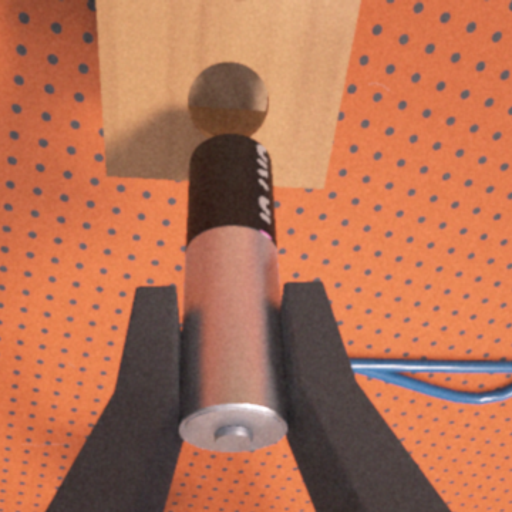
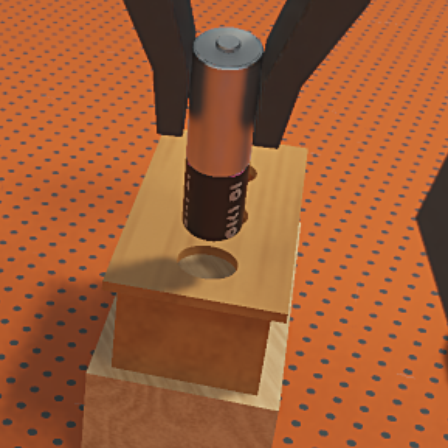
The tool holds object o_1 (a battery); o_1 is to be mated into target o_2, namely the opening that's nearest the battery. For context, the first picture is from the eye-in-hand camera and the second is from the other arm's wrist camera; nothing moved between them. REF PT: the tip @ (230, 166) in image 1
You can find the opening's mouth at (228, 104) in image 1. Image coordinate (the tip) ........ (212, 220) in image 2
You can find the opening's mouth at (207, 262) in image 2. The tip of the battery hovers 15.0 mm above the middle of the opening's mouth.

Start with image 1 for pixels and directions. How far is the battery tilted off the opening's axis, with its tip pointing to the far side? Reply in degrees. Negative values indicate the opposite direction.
-15.0

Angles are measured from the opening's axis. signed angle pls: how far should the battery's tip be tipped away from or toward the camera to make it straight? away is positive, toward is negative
+15.0°

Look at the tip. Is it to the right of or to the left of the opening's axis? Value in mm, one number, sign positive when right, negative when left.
-0.7

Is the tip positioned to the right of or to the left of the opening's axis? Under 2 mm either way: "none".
none

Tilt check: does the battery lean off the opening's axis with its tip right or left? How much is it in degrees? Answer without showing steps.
3.5 degrees right

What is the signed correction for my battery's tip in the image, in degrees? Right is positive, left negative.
-3.5°

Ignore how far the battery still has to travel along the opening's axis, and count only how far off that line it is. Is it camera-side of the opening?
No.
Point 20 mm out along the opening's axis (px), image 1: (233, 151)
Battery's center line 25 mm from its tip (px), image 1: (231, 279)
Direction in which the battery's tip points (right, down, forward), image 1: [-0.02, -0.84, 0.55]
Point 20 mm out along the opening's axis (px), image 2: (217, 191)
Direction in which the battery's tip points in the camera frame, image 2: [0.03, 0.70, 0.72]
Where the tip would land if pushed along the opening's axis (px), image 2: (205, 273)
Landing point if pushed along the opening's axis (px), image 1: (227, 130)
